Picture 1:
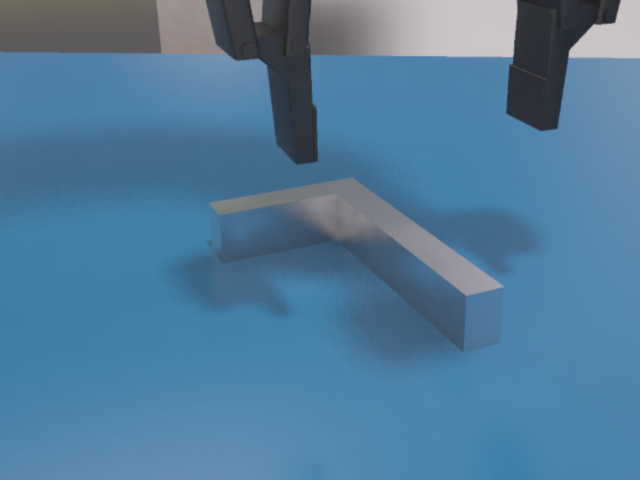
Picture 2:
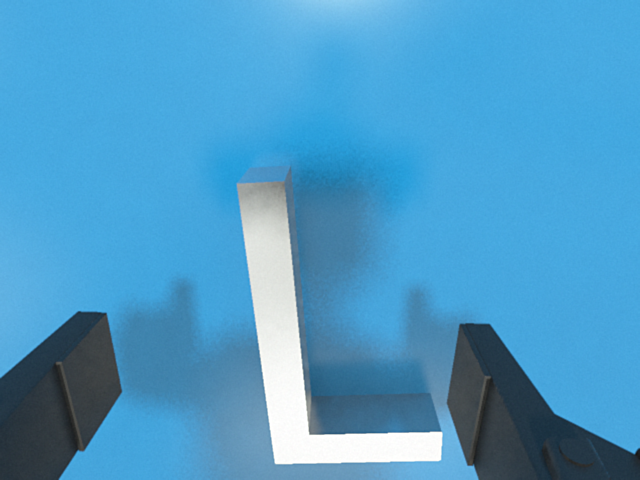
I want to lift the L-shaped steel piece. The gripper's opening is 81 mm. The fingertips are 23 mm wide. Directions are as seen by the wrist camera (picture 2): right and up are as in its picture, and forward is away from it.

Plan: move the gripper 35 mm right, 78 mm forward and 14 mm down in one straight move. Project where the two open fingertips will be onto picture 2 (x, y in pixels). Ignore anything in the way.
(285, 339) and (479, 345)

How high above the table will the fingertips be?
2 mm

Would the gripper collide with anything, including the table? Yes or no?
Yes
